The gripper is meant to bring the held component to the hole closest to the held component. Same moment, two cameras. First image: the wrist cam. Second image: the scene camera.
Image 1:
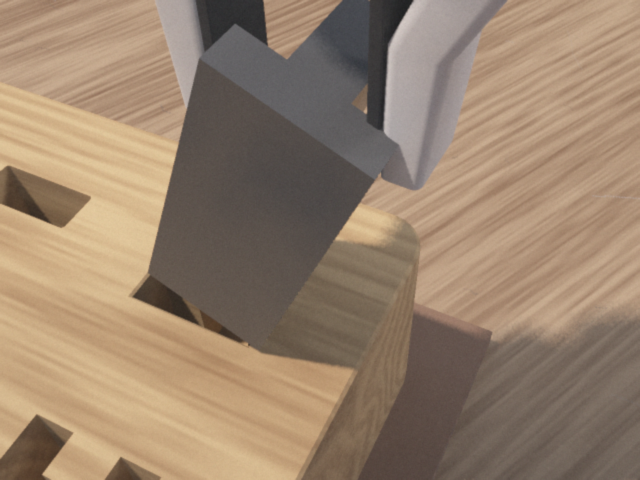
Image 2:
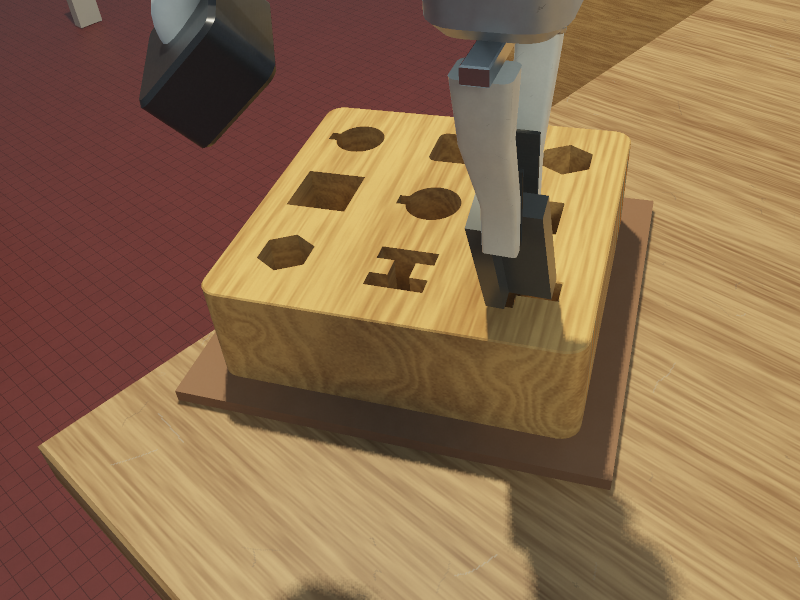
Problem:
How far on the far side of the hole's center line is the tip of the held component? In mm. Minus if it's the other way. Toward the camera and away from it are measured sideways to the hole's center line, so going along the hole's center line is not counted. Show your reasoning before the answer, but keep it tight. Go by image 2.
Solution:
Image 2: tip at [523, 283], hole at [527, 287]
Image 1: tip at [240, 264], hole at [224, 270]
Let g be the gap along the axis, d the offset away from image 2's camera, and s the offset to the right in image 2
s ≈ -2.1 mm
In image 2 it looks 1.3 mm out along the axis: 0.75 g + 0.66 d = 1.3
In image 1 it looks 3.4 mm across the axis (right is positive): -0.86 d + 0.51 s = 3.4
Solving: g = 6.3 mm, d = -5.2 mm
Final answer: -5.2

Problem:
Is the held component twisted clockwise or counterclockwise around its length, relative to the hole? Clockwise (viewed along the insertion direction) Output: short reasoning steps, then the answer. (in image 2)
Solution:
Across its tip, its midline runs from [493, 278] to [554, 289]
Matched to the hole, that would run from [492, 280] to [554, 287]
So it's rolled about 3° clockwise
Final answer: Clockwise

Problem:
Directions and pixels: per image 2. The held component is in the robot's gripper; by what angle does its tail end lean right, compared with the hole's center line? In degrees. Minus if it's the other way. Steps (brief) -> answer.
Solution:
Tip at [523, 283]
20 mm back along its center line: [519, 261]
If it were straight, that would be at [524, 247]
The difference has a component of 4.6 px left
At about 2.47 px/mm, that's 4.6 / 2.47 = 1.9 mm
Its tail end leans asin(1.9 / 20) = 5° that way, so its tip points right
Final answer: -5

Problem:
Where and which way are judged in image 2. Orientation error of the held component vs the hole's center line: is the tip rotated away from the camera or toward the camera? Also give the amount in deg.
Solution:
22° away

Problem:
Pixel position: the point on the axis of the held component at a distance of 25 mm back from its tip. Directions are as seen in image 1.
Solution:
[269, 203]

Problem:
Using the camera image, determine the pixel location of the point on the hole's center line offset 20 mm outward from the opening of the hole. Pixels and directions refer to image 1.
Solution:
[211, 206]

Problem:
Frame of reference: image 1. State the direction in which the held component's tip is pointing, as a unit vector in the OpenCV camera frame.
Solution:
[-0.30, 0.46, 0.84]

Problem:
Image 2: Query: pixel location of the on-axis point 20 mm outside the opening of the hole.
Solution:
[529, 251]

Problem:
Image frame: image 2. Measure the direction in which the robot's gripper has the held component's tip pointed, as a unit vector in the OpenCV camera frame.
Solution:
[0.21, 0.45, 0.87]

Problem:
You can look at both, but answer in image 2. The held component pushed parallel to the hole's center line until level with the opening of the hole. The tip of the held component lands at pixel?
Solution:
[522, 294]

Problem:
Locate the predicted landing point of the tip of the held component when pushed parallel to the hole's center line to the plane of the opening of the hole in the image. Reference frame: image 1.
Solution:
[243, 282]

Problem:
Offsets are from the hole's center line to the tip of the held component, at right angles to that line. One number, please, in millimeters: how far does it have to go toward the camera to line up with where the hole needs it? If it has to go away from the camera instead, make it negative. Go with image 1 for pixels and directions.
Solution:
-4.3 mm

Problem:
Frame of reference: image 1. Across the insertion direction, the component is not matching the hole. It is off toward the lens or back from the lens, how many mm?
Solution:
Toward the lens, 4.3 mm.

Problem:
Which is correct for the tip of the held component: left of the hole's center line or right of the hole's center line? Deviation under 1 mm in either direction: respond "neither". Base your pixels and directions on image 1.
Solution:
Right

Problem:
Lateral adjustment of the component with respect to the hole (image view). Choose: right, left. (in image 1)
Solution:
Left

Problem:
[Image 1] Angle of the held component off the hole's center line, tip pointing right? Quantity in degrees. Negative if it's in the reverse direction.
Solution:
-16
